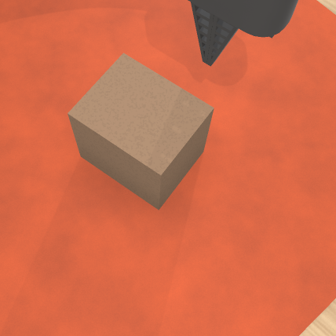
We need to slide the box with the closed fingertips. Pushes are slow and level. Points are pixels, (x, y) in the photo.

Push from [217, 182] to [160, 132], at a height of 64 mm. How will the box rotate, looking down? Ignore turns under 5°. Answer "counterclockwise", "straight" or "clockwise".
straight
